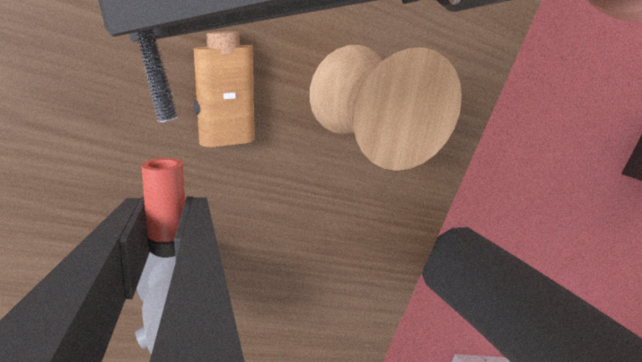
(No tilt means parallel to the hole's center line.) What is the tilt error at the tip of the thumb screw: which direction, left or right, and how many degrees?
Right, 11°
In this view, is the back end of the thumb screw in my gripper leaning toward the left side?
Yes
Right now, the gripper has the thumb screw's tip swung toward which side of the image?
Right
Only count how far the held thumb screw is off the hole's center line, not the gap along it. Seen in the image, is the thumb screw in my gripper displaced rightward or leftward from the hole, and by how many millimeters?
Rightward, 2.3 mm
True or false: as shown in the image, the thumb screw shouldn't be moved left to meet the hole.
False
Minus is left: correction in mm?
-2.3 mm
